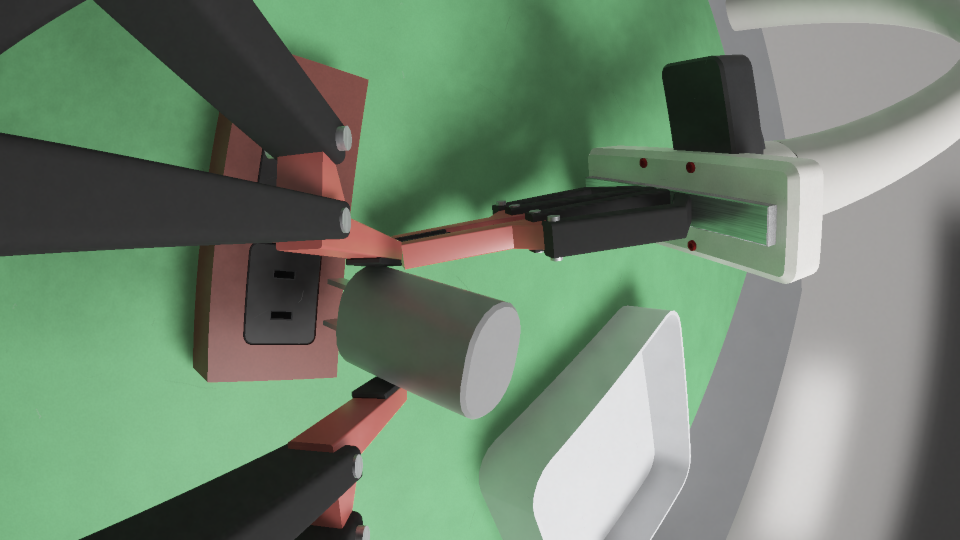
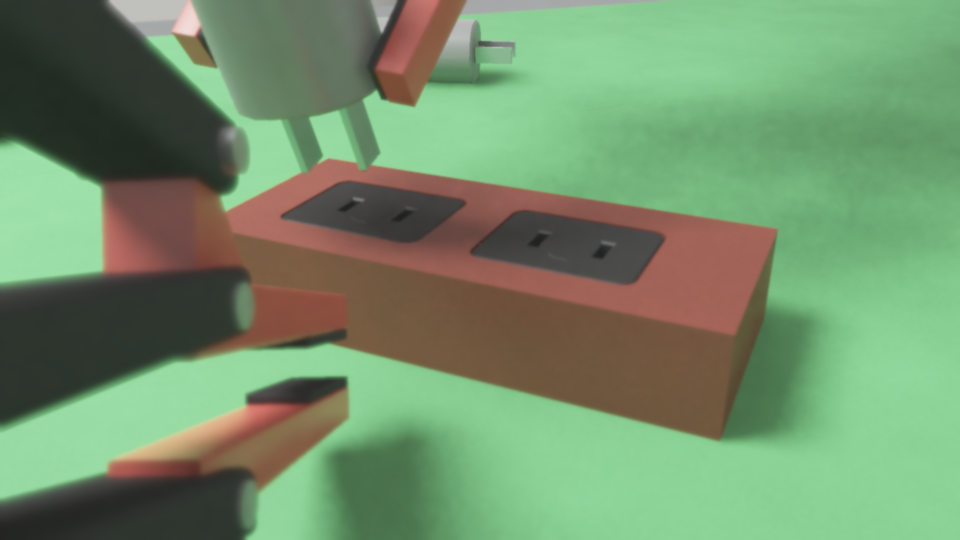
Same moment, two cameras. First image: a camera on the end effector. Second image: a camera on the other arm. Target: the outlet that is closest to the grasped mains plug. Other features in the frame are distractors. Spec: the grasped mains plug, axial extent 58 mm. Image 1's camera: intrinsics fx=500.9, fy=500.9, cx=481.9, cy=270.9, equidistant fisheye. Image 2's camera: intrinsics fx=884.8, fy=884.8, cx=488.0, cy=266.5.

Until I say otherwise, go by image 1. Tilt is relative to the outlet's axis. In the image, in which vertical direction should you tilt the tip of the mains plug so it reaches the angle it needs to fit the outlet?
Down
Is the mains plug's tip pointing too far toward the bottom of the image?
No
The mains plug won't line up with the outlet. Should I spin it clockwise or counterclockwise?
Spin it 4° clockwise.
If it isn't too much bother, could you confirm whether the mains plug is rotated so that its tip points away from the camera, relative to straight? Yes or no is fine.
No
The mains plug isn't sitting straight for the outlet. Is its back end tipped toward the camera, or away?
Away
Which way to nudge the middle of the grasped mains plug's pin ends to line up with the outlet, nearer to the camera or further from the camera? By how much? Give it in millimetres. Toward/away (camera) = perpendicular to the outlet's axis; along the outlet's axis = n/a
10.7 mm nearer
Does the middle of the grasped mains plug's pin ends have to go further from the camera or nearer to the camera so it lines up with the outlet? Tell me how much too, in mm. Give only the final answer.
10.7 mm nearer
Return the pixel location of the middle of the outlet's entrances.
[283, 295]
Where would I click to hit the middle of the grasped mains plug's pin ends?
[332, 301]
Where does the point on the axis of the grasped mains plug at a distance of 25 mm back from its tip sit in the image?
[391, 324]
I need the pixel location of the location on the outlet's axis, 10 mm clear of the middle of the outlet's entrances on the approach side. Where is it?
[296, 298]
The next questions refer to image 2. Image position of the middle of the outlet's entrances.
[375, 209]
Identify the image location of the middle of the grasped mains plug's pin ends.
[341, 164]
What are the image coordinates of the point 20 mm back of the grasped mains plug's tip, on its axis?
[305, 65]
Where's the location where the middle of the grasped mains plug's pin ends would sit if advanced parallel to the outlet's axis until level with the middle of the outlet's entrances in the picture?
[346, 228]
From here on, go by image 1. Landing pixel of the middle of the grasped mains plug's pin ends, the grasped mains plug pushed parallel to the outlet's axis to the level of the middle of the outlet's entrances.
[313, 296]
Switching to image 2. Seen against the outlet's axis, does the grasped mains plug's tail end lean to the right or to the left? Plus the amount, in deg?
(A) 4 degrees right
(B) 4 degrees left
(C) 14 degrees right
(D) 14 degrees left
D
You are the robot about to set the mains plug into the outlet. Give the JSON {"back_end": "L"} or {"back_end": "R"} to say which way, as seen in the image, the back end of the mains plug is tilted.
{"back_end": "L"}
